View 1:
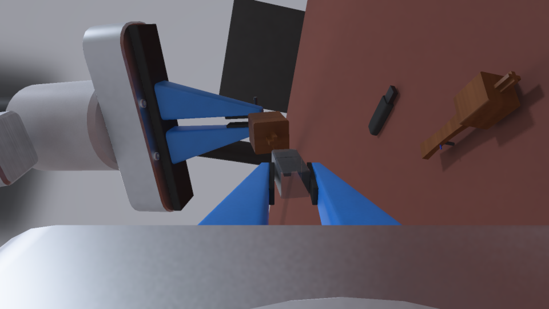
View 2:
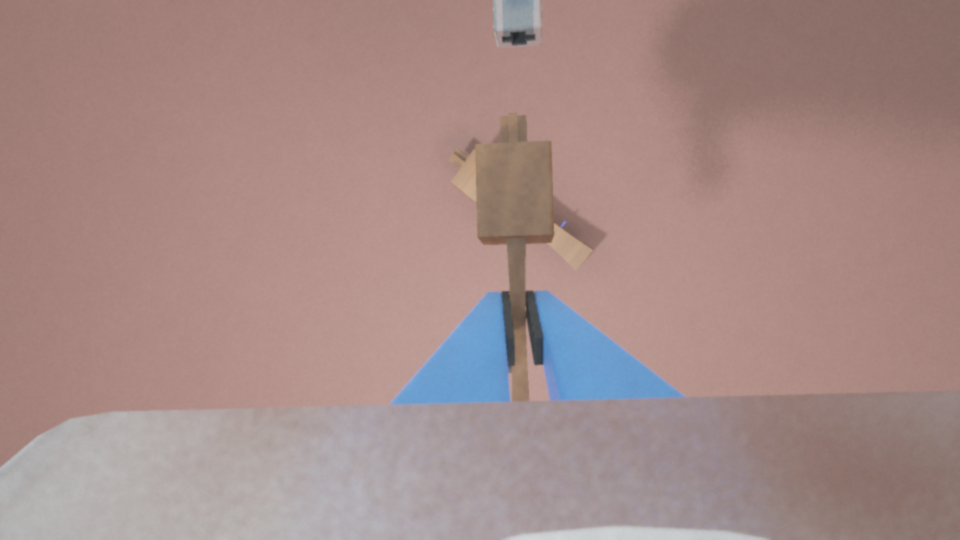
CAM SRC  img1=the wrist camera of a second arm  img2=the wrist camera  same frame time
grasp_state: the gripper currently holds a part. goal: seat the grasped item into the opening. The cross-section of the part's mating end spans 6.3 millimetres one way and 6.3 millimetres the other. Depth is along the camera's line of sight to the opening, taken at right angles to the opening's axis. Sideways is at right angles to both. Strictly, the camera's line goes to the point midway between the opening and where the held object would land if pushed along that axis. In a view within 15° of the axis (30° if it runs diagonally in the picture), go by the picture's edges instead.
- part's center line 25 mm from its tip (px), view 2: x=516, y=223
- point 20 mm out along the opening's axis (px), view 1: x=276, y=145
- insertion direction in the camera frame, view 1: [0.15, 0.36, -0.92]
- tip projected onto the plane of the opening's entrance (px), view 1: x=282, y=156
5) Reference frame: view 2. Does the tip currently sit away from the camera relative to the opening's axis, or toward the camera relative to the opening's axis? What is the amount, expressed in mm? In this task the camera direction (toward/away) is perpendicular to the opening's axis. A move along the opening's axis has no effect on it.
0.7 mm toward
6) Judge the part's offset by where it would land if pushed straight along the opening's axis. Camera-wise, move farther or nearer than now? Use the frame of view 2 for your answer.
Farther
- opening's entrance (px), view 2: x=518, y=38
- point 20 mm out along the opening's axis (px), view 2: x=521, y=123
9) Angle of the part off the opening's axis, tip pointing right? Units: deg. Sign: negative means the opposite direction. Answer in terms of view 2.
0
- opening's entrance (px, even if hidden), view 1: x=284, y=160
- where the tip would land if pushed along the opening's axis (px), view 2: x=510, y=37
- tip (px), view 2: x=513, y=117
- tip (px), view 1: x=275, y=142
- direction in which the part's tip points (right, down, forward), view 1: [0.21, 0.35, -0.91]
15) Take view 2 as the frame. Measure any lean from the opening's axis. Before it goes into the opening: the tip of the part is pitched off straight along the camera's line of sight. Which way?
Away from the lens
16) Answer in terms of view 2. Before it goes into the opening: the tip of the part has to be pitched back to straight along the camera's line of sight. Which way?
Toward the lens
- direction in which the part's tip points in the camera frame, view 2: [-0.02, -1.00, 0.06]
